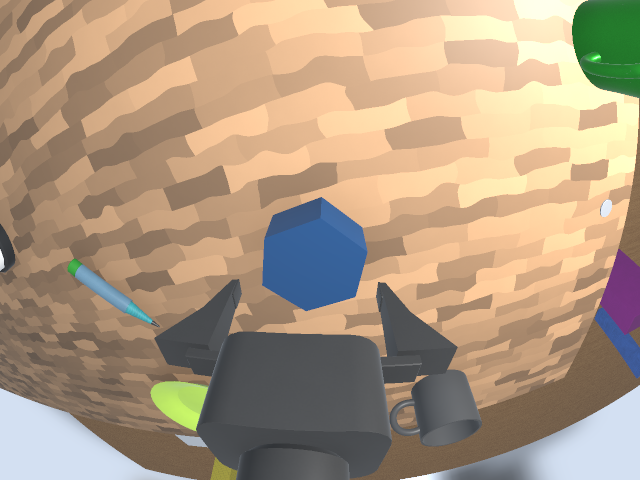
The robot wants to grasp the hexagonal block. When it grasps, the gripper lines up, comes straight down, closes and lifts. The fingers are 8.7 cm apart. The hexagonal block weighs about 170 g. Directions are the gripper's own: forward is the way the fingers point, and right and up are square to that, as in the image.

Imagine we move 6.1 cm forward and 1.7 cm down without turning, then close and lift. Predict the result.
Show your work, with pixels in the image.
Open fingertips: [260, 257] and [365, 258]
Their height above the table: 1.7 cm
Way in: clear.
The fingers overlap it by 2.3 cm from their tips.
Width at the pads: 7.7 cm
Once gripped, the pads press on it about 10° from head-on.
Weight: about 170 g
Center of mass: [313, 255], 0.4 cm horizontally from the middle of where it's gripped
The pads can hold that.
Answer: It's held firmly, and lifts cleanly.
